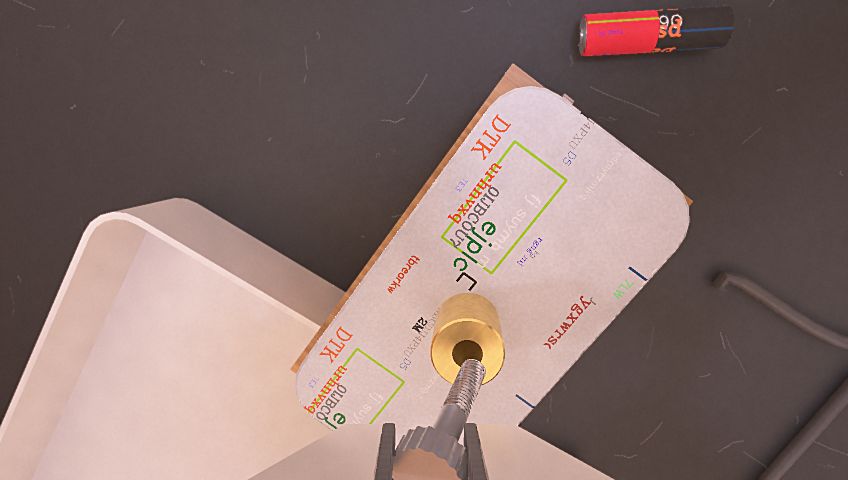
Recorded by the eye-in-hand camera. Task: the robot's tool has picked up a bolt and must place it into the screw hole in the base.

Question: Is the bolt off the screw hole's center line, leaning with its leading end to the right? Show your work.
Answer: Leading end at [474, 368]
20 mm back along its center line: [440, 444]
If it were straight, that would be at [475, 428]
The difference has a component of 35.5 px to the left
At about 6.26 px/mm, that's 35.5 / 6.26 = 5.7 mm
Its back end leans asin(5.7 / 20) = 17° that way, so its leading end points to the right
So: yes

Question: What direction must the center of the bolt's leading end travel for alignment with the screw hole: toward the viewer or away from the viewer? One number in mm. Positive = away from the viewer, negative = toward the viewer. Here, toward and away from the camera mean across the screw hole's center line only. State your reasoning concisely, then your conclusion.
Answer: Leading end at [474, 368], screw hole at [467, 354]
Gap along the axis ≈ 4.8 mm
Pushed straight in, it lands at [473, 357]
Its miss has a component of 3.5 px away from the viewer
Scale that way ≈ 4.49 px/mm
Offset = 3.5 / 4.49 = 0.8 mm
So: -0.8

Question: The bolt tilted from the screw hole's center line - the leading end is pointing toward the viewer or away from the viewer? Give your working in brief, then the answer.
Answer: Leading end at [474, 368]
20 mm back along its center line: [440, 444]
If it were straight, that would be at [475, 428]
The difference has a component of 21.1 px away from the viewer
At about 5.58 px/mm, that's 21.1 / 5.58 = 3.8 mm
Its back end leans asin(3.8 / 20) = 11° that way, so its leading end points toward the viewer
So: toward

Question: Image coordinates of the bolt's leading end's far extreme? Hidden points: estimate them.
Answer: [474, 378]

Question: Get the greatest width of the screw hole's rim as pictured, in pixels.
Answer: 31 px

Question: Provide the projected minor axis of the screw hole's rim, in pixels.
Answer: 28 px

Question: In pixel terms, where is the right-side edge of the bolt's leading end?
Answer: [486, 371]

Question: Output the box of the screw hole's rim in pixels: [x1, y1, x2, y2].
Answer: [452, 339, 482, 368]

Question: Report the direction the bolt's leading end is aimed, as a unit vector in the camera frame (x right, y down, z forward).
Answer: [0.36, -0.39, 0.85]

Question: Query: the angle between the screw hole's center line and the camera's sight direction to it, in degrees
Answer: 25°

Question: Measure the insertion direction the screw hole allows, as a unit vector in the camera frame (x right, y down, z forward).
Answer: [0.09, -0.21, 0.97]

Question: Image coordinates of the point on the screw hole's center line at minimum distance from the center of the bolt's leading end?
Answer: [467, 365]

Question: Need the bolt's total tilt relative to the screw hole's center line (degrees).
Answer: 20°

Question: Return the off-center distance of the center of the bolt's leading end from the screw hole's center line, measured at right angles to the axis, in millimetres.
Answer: 1.5 mm
